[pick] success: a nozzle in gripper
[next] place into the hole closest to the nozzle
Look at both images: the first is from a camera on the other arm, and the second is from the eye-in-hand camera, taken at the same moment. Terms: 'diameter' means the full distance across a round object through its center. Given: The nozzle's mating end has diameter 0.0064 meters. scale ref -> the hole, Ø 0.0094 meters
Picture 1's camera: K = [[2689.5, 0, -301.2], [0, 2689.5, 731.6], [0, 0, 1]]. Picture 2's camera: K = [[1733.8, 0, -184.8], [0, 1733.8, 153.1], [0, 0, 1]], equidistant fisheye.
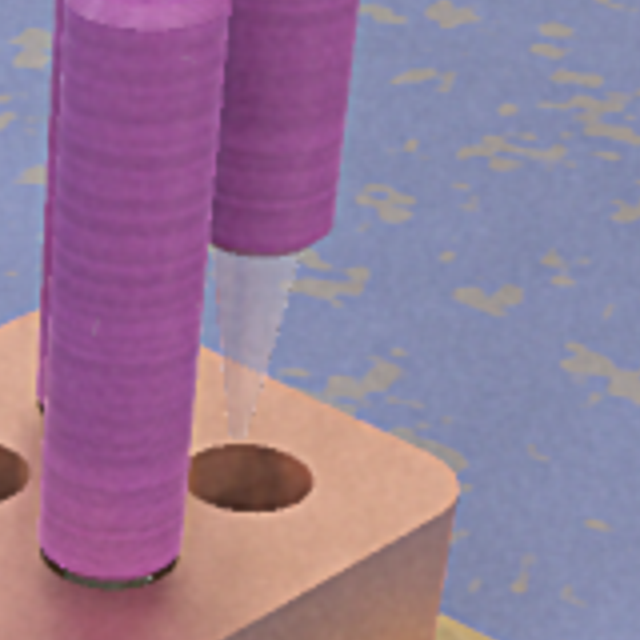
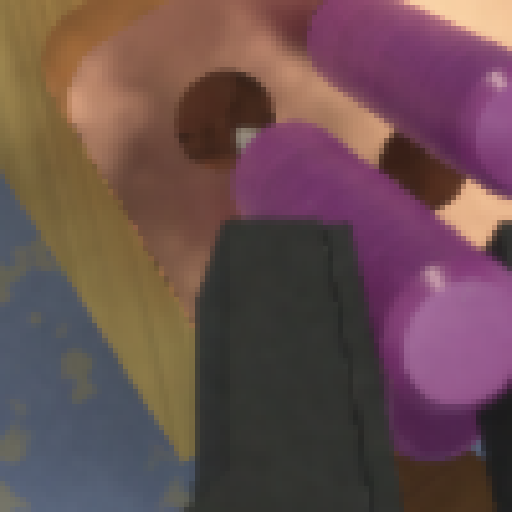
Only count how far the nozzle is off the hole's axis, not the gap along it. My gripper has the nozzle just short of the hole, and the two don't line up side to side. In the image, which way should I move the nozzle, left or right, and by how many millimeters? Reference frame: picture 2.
Left, 0.7 mm
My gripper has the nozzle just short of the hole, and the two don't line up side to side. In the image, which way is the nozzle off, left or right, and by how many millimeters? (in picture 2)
Right, 0.7 mm
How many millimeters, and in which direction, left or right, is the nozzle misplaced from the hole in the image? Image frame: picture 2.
0.7 mm, right
